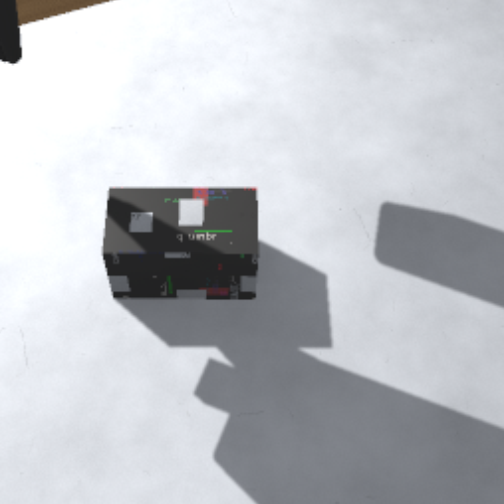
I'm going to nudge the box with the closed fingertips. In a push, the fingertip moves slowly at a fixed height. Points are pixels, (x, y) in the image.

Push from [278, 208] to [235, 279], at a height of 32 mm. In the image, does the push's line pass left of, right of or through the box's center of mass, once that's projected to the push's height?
Right of it

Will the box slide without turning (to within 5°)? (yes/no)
no
